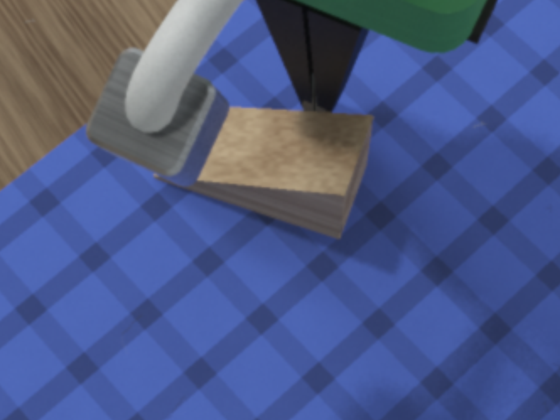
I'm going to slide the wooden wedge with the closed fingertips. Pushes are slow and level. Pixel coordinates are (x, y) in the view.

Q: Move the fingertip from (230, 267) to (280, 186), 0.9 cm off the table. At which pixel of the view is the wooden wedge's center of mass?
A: (287, 165)

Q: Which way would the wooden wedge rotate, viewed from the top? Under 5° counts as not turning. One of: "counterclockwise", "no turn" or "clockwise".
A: no turn
